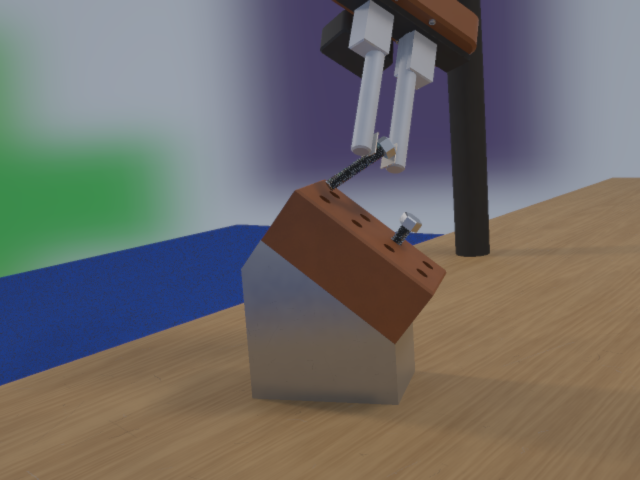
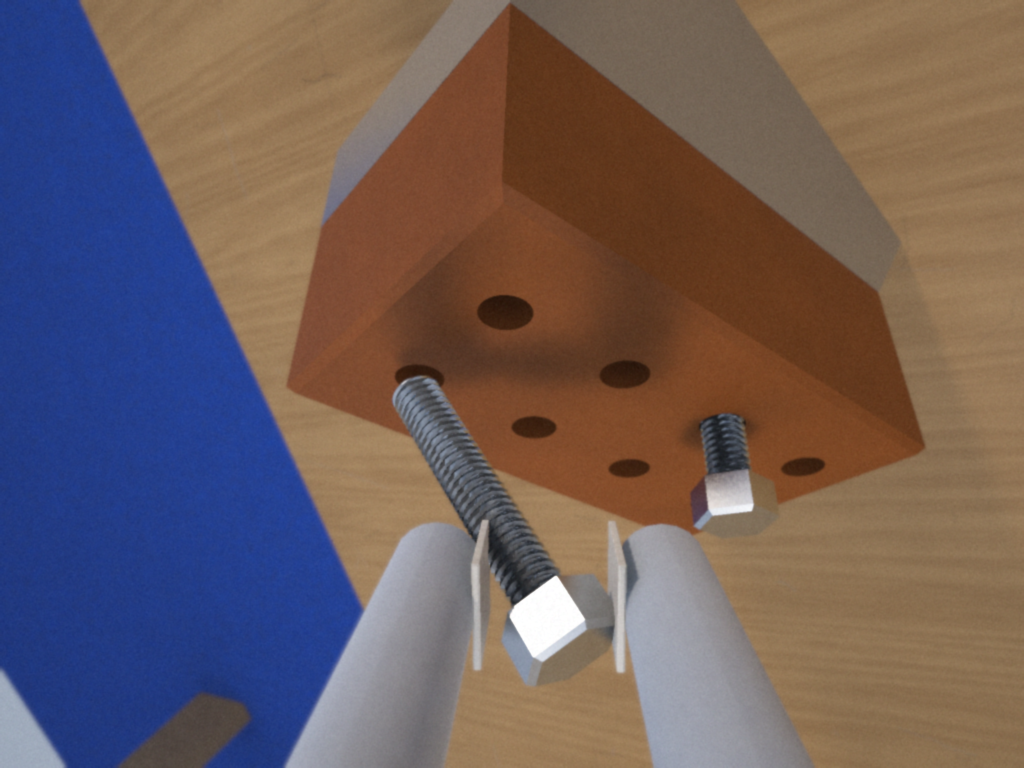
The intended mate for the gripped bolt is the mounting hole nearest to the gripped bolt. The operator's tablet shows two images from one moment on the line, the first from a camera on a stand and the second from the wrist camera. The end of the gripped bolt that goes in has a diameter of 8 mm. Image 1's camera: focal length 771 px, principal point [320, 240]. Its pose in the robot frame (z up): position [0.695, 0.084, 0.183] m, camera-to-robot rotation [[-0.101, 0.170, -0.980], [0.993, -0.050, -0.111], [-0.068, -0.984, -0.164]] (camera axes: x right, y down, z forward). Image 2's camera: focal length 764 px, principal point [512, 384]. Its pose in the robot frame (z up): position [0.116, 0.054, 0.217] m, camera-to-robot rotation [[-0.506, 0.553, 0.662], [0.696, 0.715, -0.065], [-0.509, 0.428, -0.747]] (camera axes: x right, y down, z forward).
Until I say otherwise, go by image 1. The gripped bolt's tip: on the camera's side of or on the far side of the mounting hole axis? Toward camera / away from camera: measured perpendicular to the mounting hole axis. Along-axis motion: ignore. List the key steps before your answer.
Image 1: tip at [328, 186], mounting hole at [324, 199]
Image 2: tip at [414, 392], mounting hole at [419, 378]
Let g be the gap along the axis, d the offset away from image 1's camera, and s the offset to the right in image 1
s ≈ -2.8 mm
In image 1 it looks 8.2 mm out along the axis: 0.96 g + 0.26 d = 8.2
In image 2 it looks 2.3 mm out along the axis: 0.84 g - 0.51 d + 0.19 s = 2.3
Solving: g = 6.9 mm, d = 5.9 mm
So: far side
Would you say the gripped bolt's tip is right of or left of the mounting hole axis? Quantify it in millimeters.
left, 2.8 mm
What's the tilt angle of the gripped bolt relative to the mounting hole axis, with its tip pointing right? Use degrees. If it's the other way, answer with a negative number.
-21
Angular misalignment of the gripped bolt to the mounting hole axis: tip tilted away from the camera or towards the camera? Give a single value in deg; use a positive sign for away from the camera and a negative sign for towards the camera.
-24
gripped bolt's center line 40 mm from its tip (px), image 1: [379, 151]
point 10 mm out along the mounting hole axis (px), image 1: [333, 186]
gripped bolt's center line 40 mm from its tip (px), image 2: [540, 595]
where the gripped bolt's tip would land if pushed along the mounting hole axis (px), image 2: [418, 357]
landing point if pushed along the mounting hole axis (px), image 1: [322, 194]
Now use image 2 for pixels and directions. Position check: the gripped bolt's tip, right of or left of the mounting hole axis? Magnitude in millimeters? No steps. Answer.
left, 0.6 mm
